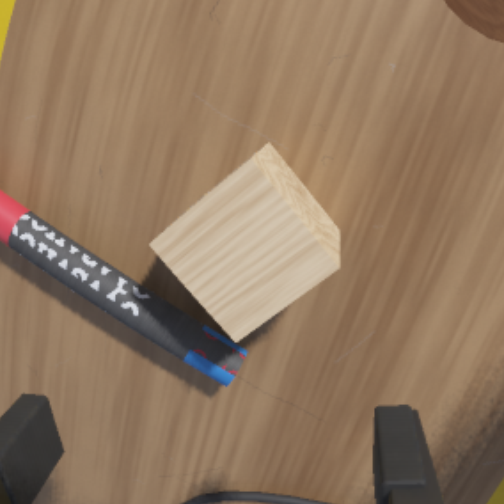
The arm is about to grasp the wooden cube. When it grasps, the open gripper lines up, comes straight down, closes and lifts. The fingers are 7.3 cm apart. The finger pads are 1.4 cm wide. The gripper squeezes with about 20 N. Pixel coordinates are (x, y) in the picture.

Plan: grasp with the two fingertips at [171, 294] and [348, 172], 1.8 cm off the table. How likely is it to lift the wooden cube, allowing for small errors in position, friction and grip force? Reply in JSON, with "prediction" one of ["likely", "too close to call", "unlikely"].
{"prediction": "likely"}
